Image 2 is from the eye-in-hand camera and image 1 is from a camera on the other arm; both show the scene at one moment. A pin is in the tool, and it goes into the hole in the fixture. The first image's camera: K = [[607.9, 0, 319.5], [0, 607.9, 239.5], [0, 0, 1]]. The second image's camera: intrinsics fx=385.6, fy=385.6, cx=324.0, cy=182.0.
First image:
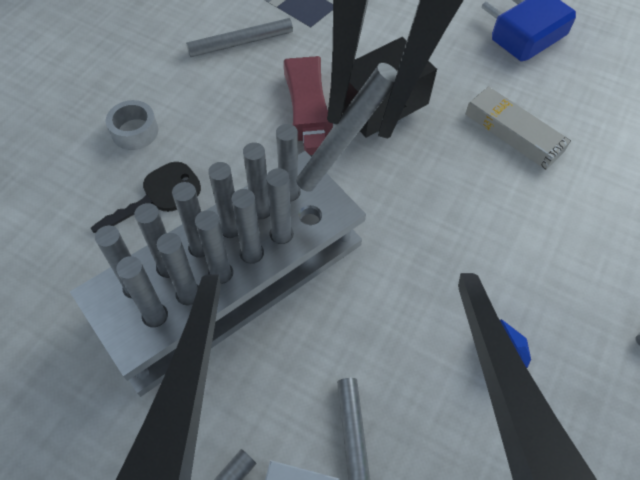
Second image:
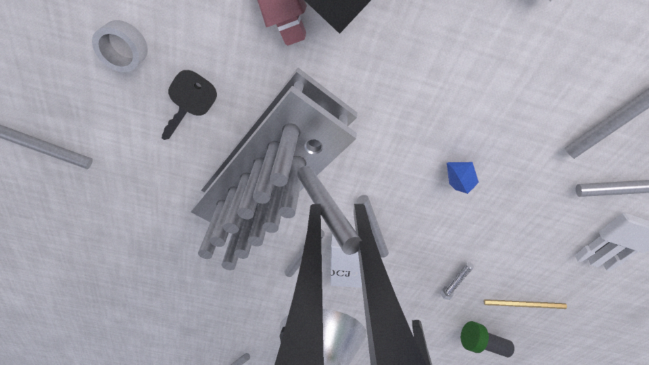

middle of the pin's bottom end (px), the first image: (305, 183)
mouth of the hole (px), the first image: (310, 215)
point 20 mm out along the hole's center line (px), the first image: (310, 187)
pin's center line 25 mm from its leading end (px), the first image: (336, 141)
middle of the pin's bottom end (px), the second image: (305, 173)
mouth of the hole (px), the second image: (313, 146)
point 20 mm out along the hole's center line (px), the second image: (309, 170)
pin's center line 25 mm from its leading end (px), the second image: (321, 198)
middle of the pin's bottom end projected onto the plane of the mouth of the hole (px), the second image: (309, 146)
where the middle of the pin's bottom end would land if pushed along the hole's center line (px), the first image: (305, 214)
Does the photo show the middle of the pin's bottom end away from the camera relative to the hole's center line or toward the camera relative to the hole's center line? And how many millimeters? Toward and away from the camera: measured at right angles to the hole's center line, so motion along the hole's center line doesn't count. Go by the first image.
0 mm
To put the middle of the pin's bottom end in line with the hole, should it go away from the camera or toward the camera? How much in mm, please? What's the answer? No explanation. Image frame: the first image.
0 mm
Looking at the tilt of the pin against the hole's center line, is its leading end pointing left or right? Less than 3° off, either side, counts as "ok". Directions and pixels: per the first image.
left
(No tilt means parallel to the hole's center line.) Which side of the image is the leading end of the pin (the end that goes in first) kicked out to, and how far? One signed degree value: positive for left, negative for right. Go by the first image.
26°
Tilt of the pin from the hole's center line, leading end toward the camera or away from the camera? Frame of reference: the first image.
toward
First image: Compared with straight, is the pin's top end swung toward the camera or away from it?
The top end is swung away from the camera.
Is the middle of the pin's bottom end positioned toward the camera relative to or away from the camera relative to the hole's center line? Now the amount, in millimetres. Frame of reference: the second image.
0 mm
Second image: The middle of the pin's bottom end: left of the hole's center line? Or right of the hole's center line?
left
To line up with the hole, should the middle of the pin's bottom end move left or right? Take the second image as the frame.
right
